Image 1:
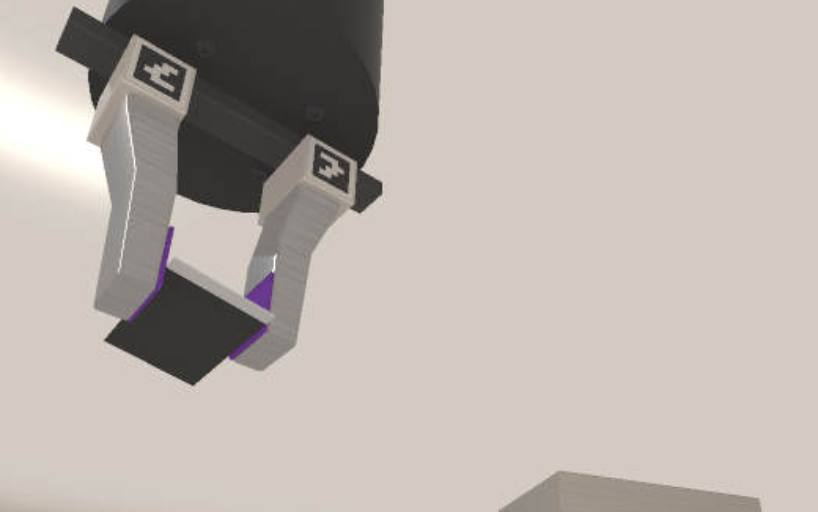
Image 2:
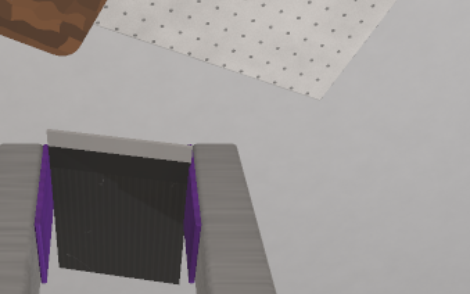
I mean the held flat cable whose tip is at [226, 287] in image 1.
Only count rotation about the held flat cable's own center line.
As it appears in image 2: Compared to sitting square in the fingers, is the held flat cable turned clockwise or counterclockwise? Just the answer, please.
Clockwise
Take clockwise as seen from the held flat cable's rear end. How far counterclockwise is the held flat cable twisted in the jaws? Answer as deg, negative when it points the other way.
8.6
